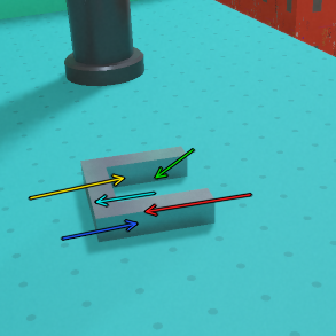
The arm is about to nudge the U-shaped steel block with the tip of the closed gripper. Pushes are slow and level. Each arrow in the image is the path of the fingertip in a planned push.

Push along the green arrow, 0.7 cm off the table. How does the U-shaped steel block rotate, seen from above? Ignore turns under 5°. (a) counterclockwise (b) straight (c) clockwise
b
